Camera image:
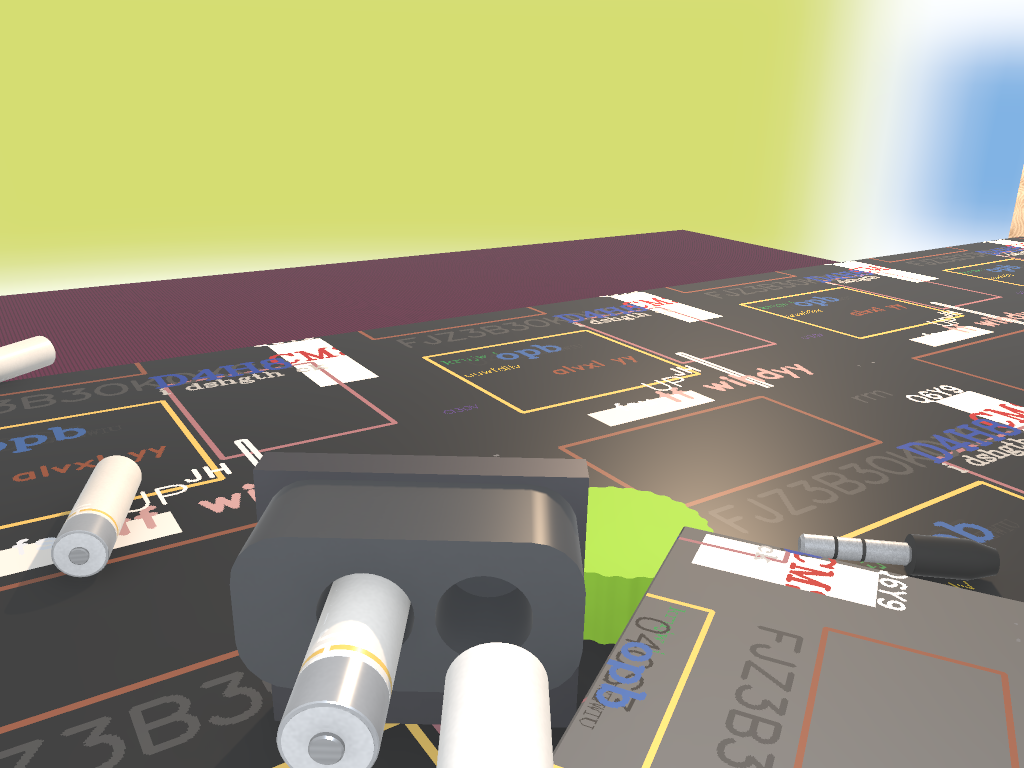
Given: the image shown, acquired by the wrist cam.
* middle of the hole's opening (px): (484, 618)
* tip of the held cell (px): (496, 682)
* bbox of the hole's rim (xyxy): [435, 576, 532, 659]
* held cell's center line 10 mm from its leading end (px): (495, 736)
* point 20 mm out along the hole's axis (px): (478, 697)
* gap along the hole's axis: 27 mm
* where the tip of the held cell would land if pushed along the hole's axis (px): (501, 576)
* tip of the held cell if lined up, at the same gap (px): (476, 732)
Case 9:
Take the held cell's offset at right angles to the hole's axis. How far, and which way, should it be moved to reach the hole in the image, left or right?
2 mm left
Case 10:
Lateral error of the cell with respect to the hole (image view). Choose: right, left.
Right
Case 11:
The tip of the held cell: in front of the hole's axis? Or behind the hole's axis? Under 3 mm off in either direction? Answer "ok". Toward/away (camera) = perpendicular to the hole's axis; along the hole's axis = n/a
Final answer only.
in front
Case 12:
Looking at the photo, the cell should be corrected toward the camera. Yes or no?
No
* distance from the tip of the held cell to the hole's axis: 9 mm
